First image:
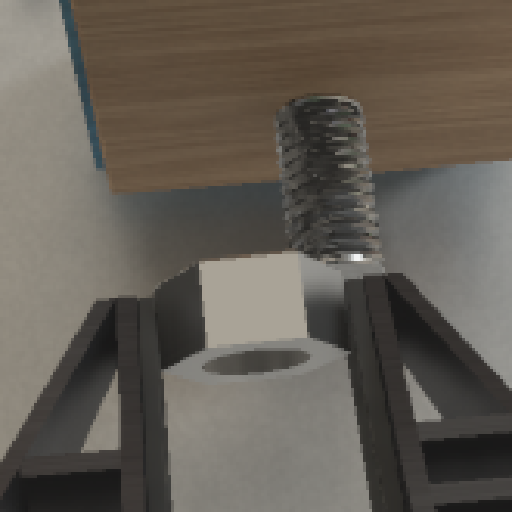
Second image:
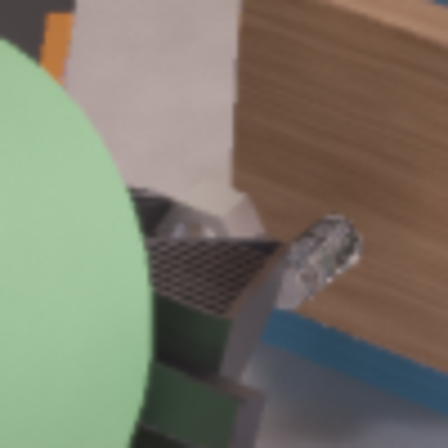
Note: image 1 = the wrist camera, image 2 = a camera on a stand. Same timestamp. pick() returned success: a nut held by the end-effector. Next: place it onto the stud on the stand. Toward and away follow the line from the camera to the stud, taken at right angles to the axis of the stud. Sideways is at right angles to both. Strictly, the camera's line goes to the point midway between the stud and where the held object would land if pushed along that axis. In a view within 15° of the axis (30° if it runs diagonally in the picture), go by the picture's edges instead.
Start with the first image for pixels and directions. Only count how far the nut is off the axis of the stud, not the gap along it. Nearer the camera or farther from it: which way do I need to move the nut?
Farther from it.

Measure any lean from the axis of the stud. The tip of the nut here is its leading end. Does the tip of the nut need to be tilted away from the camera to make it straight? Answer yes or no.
yes

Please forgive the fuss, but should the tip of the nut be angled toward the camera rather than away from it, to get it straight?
No

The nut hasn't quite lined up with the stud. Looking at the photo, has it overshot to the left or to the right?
It has overshot to the left.

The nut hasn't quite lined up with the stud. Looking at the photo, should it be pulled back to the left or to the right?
It should be pulled back to the right.
